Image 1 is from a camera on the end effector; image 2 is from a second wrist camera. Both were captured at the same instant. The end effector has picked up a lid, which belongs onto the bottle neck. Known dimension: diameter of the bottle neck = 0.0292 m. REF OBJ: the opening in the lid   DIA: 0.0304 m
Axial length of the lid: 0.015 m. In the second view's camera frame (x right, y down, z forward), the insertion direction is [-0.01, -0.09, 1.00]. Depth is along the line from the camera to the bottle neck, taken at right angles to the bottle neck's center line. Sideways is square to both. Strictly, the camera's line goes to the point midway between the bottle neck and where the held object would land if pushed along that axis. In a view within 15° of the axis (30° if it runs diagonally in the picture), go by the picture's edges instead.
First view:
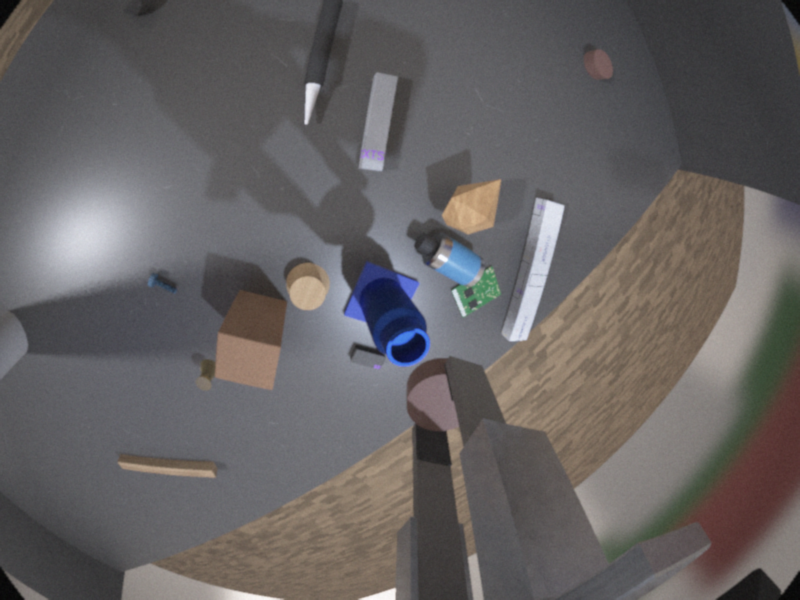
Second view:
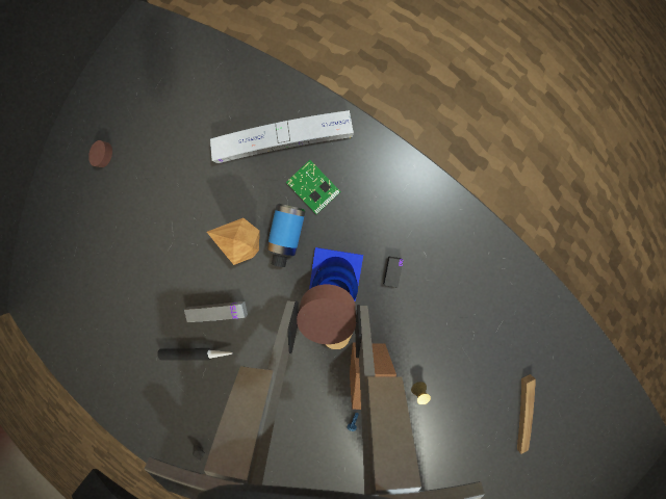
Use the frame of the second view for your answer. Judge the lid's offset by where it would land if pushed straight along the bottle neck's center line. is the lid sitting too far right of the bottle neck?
no

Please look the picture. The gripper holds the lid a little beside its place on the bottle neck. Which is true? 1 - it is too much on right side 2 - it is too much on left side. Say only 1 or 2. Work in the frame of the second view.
2

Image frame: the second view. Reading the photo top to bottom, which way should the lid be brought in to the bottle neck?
Toward the bottom

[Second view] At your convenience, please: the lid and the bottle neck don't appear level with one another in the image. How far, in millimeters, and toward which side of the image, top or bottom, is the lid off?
Toward the top, 2.8 mm

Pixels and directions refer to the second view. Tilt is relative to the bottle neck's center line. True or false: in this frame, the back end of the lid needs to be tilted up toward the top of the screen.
True

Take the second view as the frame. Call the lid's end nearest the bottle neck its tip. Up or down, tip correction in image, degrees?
Down 18°
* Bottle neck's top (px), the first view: [408, 348]
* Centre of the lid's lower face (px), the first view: [440, 386]
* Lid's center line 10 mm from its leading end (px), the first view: [441, 398]
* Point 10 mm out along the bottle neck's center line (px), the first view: [413, 357]
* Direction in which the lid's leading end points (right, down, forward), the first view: [0.02, -0.31, 0.95]
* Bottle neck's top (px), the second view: [334, 294]
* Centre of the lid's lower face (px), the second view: [327, 307]
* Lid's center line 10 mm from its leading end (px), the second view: [326, 317]
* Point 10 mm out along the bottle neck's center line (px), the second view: [334, 298]
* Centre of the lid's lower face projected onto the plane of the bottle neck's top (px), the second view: [329, 290]
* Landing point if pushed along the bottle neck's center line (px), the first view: [414, 343]
